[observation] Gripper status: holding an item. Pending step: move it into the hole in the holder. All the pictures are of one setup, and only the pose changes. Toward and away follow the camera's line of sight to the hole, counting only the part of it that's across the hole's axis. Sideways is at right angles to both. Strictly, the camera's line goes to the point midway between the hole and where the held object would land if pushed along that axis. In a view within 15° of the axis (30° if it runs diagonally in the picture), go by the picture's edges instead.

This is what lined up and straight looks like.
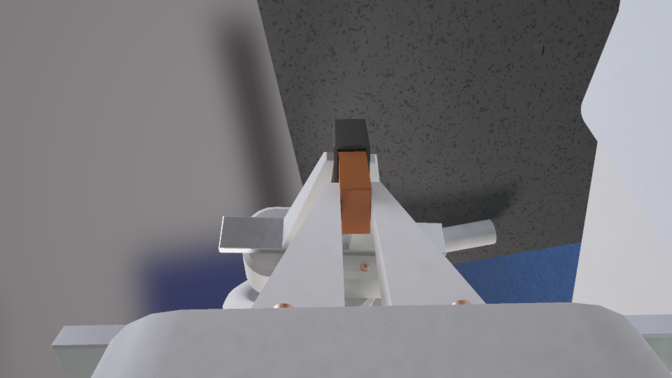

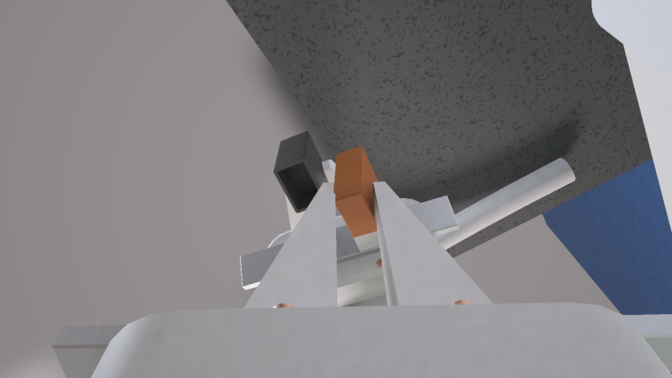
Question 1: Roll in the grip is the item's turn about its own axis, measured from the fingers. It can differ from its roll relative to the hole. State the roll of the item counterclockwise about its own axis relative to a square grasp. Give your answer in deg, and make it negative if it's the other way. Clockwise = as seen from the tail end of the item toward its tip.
22
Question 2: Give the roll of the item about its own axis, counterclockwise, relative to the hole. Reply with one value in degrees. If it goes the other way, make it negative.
0
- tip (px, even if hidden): (358, 168)

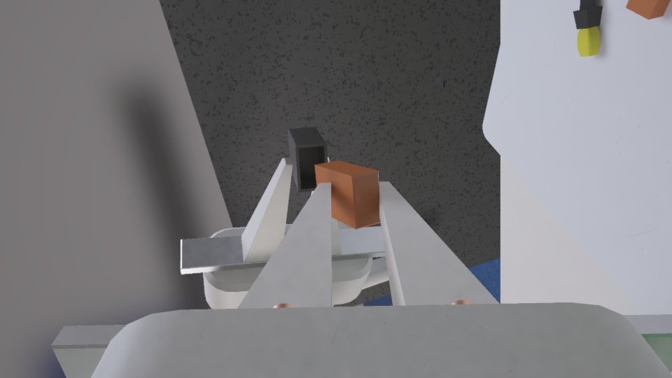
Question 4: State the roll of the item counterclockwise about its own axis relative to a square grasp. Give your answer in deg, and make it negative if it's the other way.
4
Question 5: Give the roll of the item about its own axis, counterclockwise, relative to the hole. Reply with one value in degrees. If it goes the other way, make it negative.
0
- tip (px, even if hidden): (328, 185)

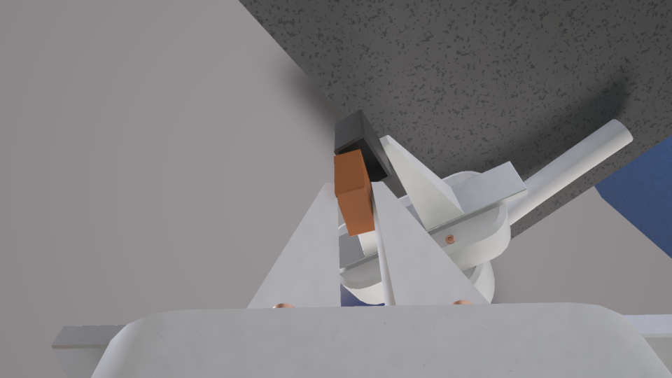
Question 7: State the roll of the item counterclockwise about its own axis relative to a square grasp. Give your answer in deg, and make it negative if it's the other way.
16
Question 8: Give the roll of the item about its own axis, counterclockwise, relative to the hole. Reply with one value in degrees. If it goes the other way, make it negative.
-15
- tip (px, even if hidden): (353, 172)

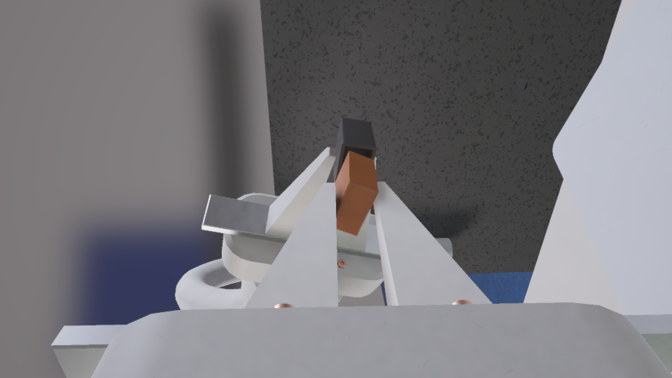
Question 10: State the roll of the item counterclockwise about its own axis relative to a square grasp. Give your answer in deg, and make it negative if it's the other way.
-23
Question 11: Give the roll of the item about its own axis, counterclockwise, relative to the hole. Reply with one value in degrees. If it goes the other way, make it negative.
-13
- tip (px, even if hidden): (352, 175)

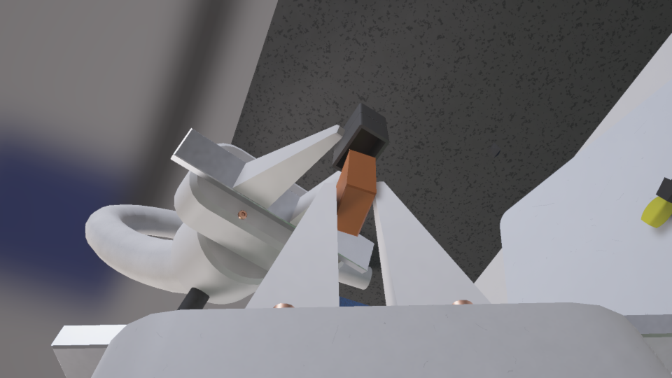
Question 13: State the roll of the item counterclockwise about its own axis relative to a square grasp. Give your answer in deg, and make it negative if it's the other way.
-19
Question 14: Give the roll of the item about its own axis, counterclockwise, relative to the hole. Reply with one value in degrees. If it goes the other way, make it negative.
13
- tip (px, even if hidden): (354, 173)

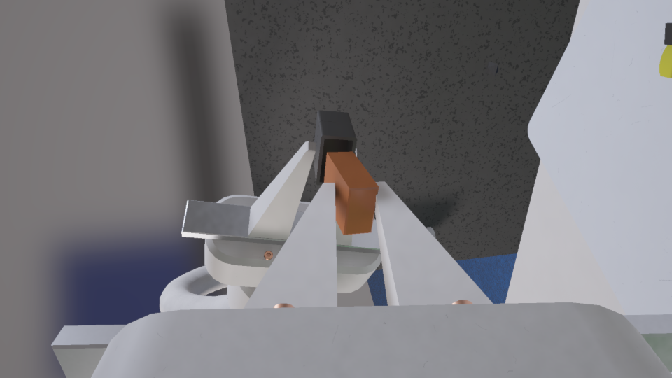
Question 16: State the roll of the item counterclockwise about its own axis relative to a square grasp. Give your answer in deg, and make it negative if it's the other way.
-7
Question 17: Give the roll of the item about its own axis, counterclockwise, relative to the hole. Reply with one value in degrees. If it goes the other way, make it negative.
1
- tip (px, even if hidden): (337, 172)

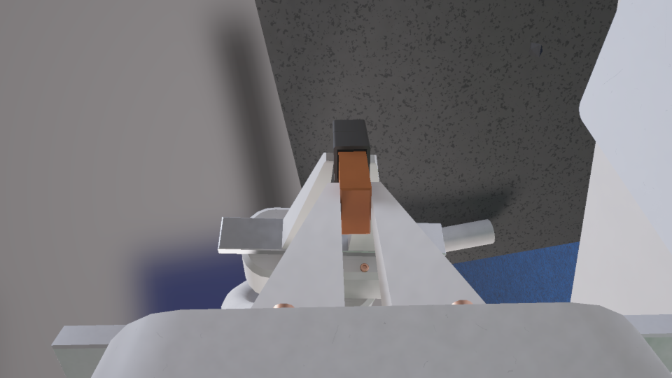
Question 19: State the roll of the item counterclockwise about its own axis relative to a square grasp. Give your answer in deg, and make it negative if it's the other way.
0
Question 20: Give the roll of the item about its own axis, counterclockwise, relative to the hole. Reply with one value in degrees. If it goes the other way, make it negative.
0
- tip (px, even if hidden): (352, 172)
